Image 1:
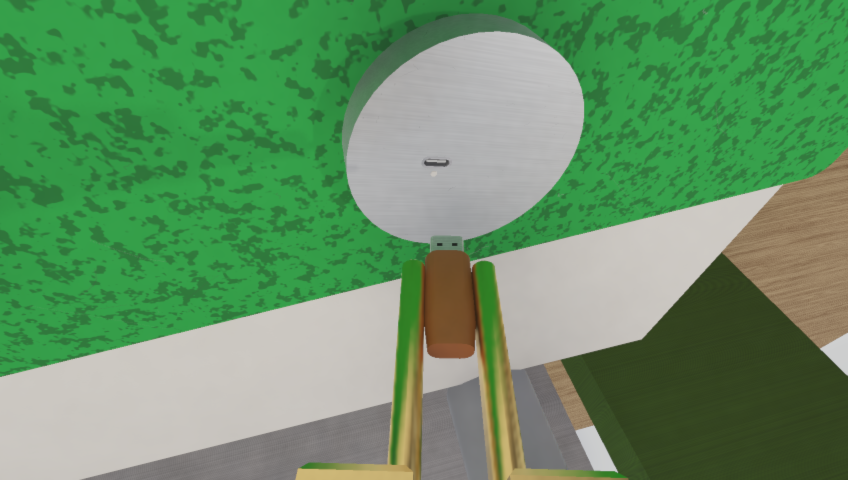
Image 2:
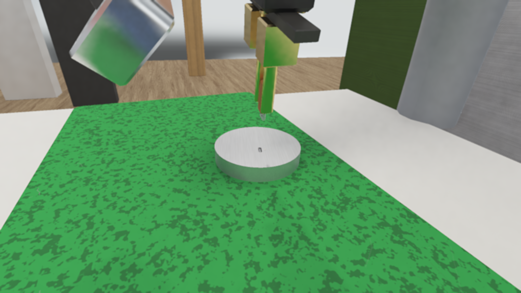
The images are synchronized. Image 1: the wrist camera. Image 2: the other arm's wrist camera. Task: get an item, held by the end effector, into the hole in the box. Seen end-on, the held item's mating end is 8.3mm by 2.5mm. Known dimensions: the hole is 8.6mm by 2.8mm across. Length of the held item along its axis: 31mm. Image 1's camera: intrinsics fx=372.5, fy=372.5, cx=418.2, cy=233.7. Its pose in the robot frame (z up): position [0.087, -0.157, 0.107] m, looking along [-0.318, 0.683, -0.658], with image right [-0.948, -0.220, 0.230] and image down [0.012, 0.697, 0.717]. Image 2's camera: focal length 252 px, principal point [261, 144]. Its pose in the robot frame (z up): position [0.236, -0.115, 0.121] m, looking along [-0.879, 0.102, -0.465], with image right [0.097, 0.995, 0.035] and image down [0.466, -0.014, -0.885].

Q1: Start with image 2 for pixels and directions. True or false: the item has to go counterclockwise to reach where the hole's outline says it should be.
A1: False.

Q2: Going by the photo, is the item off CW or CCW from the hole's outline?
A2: It's off 13° CCW.

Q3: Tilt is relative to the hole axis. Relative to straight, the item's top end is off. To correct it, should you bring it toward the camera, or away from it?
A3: away

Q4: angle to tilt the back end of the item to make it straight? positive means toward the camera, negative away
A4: -15°

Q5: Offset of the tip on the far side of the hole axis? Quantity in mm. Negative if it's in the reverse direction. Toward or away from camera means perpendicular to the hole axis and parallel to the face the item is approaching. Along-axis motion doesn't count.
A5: -6.5

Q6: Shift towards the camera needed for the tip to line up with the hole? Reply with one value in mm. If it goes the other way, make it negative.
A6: -6.5

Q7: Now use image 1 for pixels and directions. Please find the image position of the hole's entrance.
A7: [436, 162]

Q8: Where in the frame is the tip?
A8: [446, 238]

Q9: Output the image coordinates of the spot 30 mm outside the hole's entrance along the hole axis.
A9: [466, 229]

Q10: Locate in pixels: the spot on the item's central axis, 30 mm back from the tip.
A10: [450, 347]

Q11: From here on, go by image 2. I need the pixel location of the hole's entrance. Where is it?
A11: [260, 149]

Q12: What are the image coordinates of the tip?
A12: [262, 117]

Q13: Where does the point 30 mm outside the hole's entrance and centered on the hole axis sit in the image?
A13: [261, 118]

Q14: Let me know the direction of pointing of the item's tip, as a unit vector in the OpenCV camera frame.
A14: [-0.07, 0.73, 0.68]

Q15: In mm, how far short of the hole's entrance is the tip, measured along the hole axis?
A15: 33.0 mm

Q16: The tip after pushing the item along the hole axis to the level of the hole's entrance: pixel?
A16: [260, 153]

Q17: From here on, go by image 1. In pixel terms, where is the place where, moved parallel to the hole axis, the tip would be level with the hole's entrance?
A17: [417, 161]
